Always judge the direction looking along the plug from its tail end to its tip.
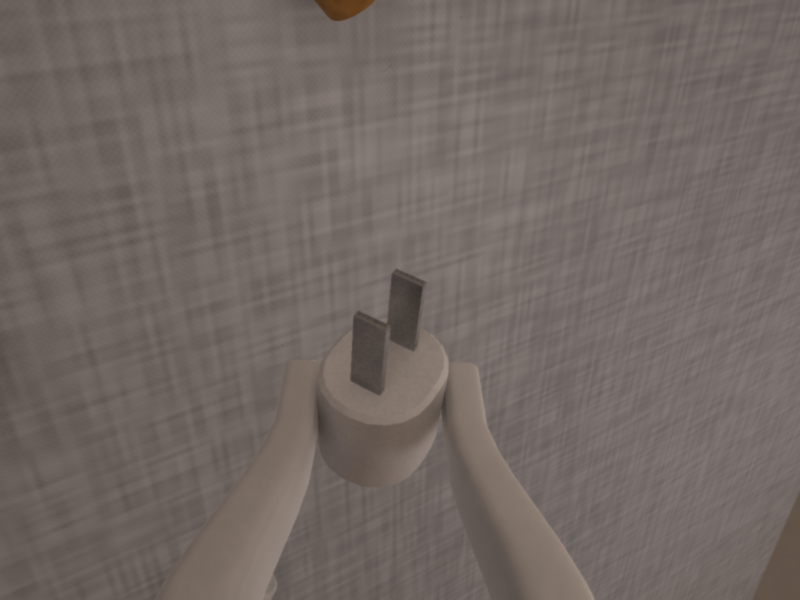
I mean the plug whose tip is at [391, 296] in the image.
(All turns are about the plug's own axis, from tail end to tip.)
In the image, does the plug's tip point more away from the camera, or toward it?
toward

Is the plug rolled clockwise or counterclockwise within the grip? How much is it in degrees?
counterclockwise, 30°
